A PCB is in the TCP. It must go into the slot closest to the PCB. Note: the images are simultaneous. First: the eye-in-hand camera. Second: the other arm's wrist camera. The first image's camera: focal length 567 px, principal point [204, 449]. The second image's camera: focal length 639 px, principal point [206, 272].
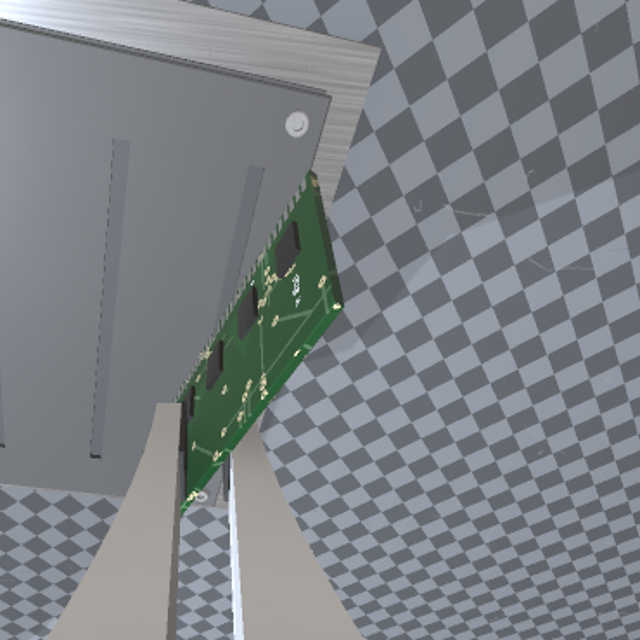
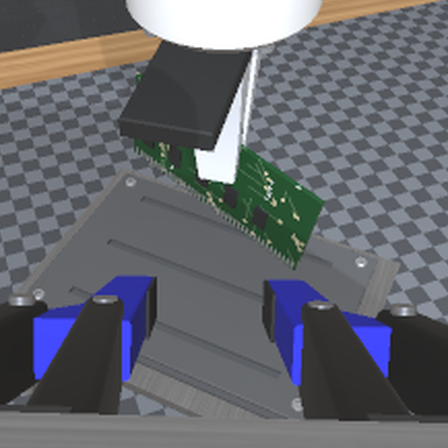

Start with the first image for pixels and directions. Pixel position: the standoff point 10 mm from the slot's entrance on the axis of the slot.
[217, 368]
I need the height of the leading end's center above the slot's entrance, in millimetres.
13
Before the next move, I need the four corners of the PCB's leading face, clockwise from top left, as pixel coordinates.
[302, 179], [310, 183], [151, 447], [145, 446]
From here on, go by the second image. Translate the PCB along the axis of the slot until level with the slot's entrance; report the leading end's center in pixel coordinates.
[211, 229]
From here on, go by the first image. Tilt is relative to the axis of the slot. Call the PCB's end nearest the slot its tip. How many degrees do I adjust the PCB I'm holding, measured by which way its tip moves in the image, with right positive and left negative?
-4°
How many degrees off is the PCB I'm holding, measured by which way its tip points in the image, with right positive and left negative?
4°
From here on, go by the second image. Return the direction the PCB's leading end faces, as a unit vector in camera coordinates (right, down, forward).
[-0.11, 0.55, 0.83]
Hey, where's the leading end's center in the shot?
[211, 207]
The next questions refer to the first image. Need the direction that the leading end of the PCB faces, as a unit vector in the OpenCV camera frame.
[0.04, -0.75, 0.66]
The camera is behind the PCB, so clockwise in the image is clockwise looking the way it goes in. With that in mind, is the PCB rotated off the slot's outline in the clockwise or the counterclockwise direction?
It's rotated off in the clockwise direction.
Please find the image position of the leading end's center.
[210, 342]
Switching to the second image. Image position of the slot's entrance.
[232, 230]
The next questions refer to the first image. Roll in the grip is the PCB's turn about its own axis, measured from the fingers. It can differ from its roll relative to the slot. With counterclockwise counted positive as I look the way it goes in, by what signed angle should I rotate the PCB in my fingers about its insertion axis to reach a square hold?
25°
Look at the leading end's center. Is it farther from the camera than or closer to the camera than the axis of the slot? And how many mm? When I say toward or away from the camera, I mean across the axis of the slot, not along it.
9 mm closer
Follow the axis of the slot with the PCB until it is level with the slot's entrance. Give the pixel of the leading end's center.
[208, 316]
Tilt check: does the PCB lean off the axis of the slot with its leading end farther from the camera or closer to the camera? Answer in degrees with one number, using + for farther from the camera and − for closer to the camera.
-8
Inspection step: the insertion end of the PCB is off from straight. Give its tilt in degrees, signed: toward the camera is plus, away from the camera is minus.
8°
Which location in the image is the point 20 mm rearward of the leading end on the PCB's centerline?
[207, 404]
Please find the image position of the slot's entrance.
[215, 346]
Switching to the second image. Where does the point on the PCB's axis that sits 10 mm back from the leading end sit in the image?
[214, 190]
